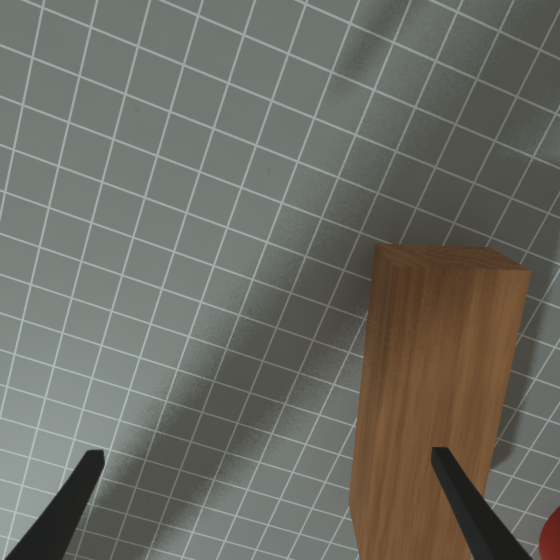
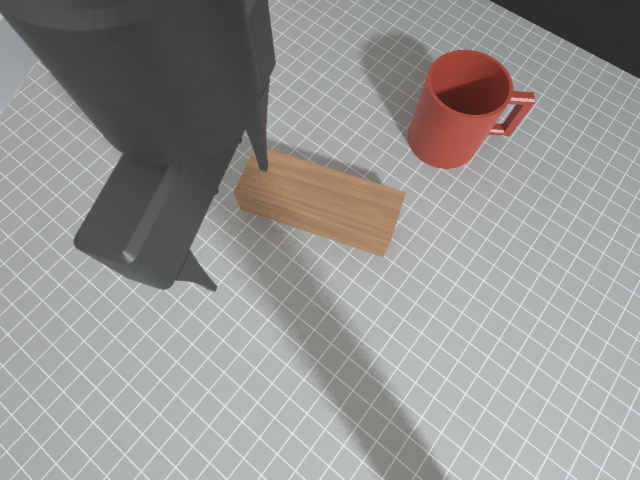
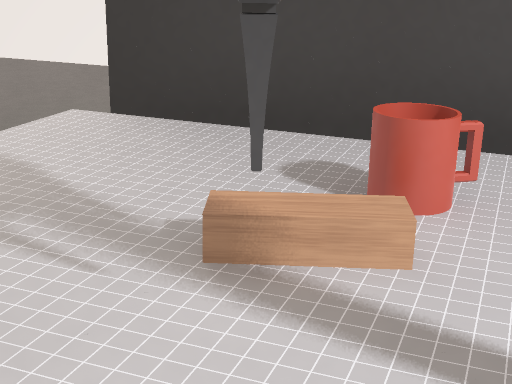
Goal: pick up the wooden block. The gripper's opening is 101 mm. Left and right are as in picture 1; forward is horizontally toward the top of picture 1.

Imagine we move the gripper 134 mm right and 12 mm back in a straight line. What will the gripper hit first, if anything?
Nothing
